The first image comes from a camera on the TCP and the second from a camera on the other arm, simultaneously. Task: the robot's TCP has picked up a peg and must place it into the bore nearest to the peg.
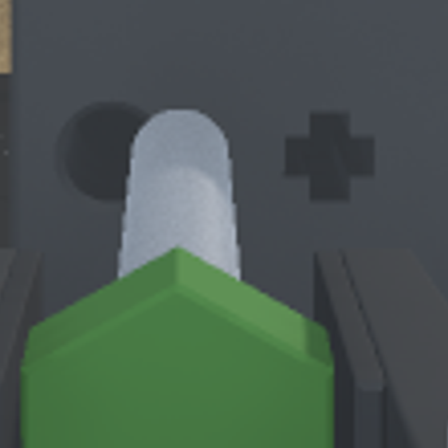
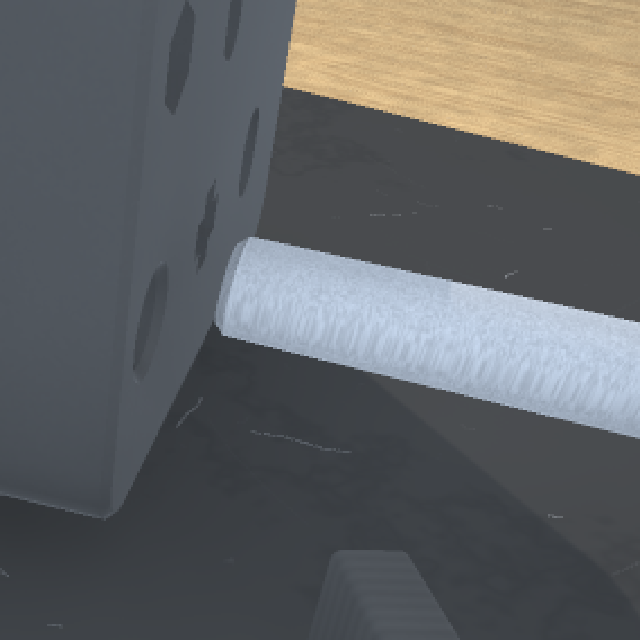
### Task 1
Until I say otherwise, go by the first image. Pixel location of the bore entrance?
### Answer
[110, 157]

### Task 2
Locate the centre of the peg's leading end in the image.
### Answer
[180, 153]

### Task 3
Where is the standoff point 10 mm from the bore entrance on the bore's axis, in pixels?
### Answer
[107, 177]

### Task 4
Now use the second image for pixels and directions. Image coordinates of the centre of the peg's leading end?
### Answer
[226, 283]

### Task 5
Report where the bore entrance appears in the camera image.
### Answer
[151, 323]

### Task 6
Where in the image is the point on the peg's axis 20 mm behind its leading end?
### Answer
[397, 323]

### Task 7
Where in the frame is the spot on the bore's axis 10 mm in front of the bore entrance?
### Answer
[236, 338]

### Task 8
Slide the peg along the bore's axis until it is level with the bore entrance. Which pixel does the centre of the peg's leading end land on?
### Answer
[172, 274]

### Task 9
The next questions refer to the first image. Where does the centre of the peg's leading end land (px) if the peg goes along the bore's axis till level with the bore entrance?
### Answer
[180, 141]

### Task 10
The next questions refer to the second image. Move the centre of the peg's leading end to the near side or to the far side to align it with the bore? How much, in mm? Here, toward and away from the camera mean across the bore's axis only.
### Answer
7 mm to the near side

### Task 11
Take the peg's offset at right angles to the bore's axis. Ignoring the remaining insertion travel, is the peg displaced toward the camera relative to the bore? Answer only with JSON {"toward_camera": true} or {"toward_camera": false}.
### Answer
{"toward_camera": false}

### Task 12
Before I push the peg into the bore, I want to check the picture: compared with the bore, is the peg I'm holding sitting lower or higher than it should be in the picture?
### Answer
higher

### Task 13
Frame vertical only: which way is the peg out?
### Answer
Toward the top

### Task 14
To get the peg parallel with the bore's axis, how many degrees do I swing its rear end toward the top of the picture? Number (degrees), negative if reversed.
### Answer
3

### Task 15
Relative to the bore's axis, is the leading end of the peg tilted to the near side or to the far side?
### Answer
near side

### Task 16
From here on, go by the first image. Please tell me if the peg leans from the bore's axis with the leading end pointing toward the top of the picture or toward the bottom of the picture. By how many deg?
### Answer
4° up

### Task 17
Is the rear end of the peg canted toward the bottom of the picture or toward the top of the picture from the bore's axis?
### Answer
down
